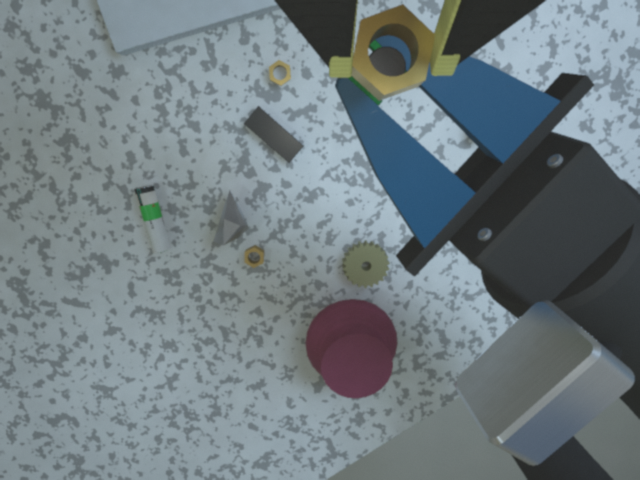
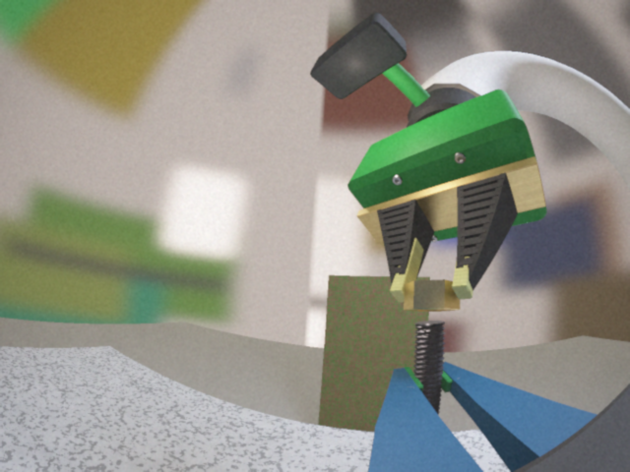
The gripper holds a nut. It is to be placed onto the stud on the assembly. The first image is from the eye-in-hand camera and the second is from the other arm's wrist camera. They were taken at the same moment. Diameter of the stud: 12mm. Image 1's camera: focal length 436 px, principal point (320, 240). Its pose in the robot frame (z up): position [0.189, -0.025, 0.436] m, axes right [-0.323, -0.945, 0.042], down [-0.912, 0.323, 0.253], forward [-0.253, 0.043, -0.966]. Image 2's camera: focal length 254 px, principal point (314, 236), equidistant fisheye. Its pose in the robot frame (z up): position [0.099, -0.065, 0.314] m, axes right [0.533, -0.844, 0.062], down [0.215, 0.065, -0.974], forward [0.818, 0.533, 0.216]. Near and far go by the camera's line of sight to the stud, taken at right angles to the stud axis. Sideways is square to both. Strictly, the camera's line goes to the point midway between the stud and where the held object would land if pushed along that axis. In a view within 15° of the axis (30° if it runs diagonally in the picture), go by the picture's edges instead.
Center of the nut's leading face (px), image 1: (387, 60)
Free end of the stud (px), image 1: (385, 67)
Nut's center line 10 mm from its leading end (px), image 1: (393, 50)
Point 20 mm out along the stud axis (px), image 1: (397, 60)
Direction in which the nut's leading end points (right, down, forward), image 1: [0.01, -0.16, 0.99]
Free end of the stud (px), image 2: (430, 322)
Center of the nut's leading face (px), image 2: (431, 310)
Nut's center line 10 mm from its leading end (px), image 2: (432, 284)
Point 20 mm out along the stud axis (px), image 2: (428, 269)
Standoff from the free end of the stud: 4 mm
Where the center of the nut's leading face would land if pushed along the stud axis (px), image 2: (431, 321)
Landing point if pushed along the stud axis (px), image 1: (385, 61)
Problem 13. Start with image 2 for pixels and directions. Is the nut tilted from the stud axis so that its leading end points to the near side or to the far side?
Near side
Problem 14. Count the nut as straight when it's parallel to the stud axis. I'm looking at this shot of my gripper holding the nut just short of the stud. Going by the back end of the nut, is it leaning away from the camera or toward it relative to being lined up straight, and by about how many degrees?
Away from the camera, 7°
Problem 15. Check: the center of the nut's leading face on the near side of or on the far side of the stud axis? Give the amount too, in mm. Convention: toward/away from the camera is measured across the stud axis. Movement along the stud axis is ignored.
2 mm to the far side
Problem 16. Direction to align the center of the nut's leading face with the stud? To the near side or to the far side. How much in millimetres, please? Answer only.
2 mm to the near side
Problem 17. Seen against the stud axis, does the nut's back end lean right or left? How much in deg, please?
3 deg right
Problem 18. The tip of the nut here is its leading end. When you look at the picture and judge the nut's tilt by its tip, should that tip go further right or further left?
The tip should go further right.
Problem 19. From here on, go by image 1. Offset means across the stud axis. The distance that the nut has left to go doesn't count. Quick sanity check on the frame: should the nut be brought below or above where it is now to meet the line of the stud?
Below
